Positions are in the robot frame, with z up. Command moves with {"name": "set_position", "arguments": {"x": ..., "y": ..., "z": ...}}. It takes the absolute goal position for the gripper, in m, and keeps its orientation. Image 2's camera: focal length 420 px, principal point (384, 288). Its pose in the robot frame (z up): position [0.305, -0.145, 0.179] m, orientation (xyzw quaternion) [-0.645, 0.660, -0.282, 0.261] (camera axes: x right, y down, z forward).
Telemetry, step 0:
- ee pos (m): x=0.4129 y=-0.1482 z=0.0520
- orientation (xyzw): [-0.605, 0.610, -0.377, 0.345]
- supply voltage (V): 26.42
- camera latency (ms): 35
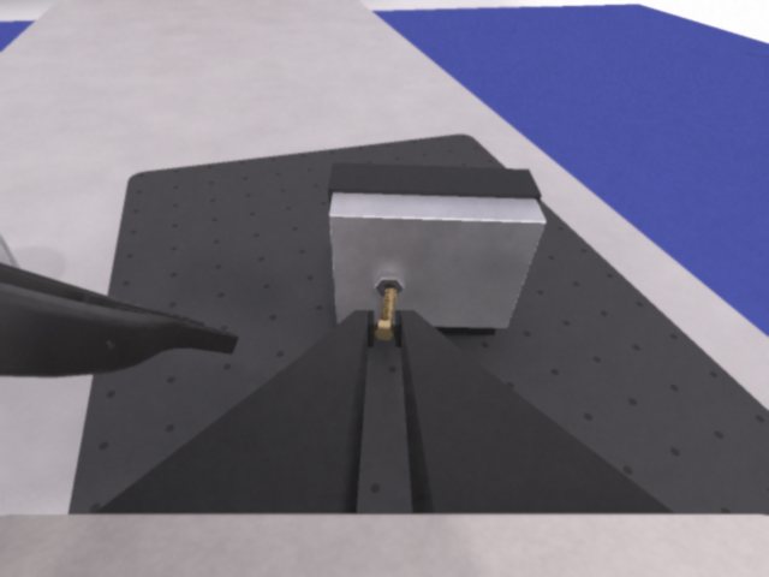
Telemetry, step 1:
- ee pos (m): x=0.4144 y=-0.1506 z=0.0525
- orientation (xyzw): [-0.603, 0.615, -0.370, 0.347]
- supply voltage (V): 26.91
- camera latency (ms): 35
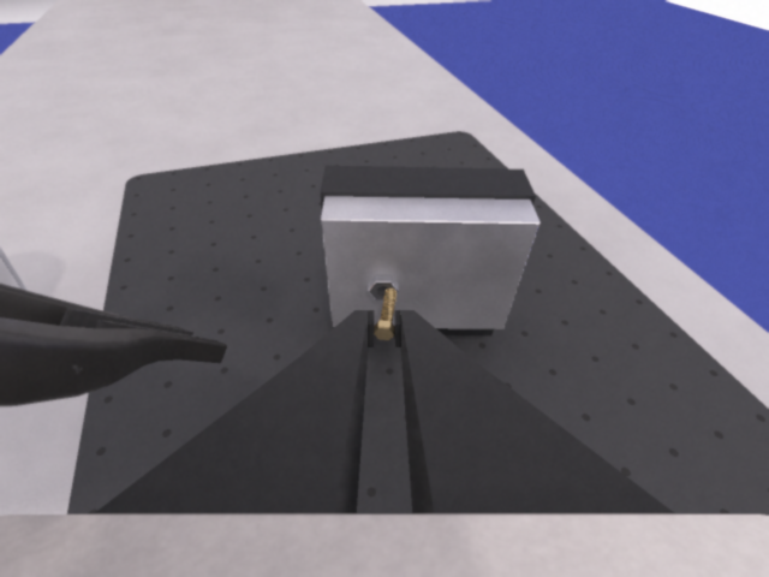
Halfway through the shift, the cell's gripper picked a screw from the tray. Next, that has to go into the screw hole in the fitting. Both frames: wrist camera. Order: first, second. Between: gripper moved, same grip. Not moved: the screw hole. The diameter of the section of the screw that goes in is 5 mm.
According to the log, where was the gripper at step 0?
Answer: x=0.4129 y=-0.1482 z=0.0520

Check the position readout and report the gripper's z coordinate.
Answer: 0.0525

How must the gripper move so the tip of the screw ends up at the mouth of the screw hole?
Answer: {"name": "set_position", "arguments": {"x": 0.4156, "y": -0.1474, "z": 0.0518}}
